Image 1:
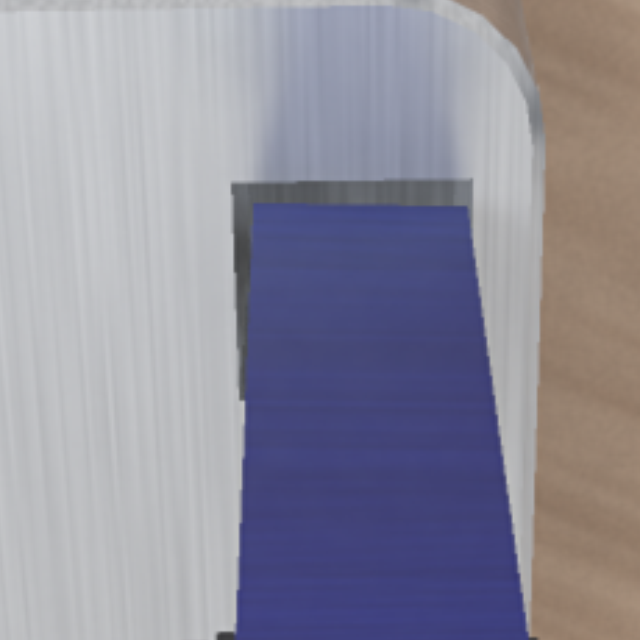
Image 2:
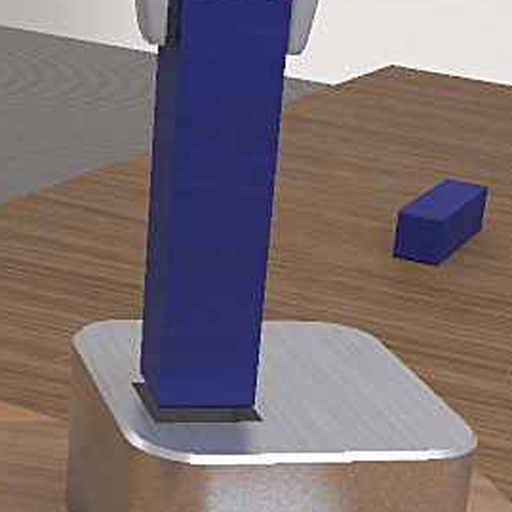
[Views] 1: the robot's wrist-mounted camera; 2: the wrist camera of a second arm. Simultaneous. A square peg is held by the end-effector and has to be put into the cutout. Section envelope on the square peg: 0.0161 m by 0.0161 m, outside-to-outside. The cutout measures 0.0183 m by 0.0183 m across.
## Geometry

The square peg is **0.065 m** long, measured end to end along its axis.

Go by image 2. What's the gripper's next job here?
Twist the square peg 2° counterclockwise, as seen from its rear end. Then push it straight in.
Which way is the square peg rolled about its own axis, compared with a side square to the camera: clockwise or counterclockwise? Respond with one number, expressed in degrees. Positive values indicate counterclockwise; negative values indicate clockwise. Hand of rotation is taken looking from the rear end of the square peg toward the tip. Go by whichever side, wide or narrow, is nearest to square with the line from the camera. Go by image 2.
+14
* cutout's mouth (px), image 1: (353, 292)
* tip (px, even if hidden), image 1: (357, 298)
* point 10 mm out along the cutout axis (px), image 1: (354, 347)
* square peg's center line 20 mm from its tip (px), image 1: (362, 417)
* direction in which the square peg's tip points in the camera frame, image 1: [0.01, -0.53, 0.85]
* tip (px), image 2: (195, 392)
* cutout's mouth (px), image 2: (196, 402)
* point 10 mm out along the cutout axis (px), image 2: (201, 345)
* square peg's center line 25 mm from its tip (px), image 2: (206, 246)
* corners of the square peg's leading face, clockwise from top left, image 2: (144, 377), (228, 377), (248, 408), (161, 408)
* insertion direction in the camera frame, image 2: [-0.13, 0.90, 0.41]
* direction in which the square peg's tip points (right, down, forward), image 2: [-0.12, 0.90, 0.41]
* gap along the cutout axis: 1.8 mm
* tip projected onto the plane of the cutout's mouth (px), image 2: (195, 402)
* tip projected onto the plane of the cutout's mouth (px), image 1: (357, 289)
